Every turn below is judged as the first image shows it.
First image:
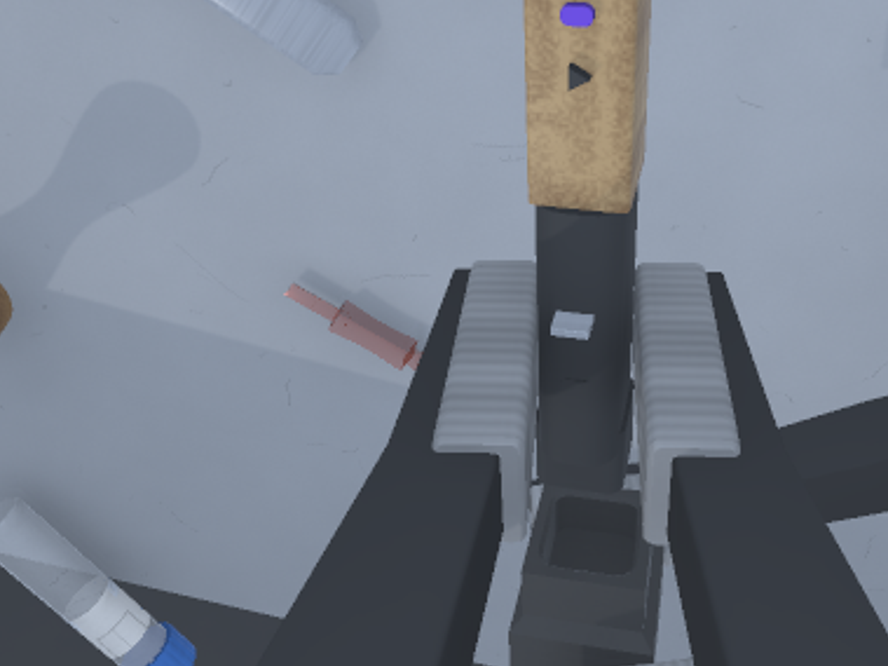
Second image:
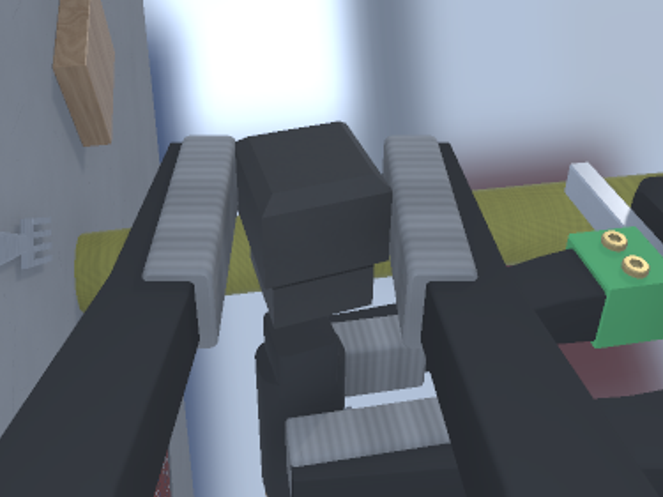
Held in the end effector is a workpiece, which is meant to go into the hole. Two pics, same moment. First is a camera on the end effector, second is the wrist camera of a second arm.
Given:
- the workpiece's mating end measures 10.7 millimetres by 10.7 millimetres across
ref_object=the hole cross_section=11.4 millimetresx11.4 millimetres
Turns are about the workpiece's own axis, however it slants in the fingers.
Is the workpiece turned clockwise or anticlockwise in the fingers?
Clockwise
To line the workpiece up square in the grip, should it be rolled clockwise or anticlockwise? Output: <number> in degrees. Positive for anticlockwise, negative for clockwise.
10
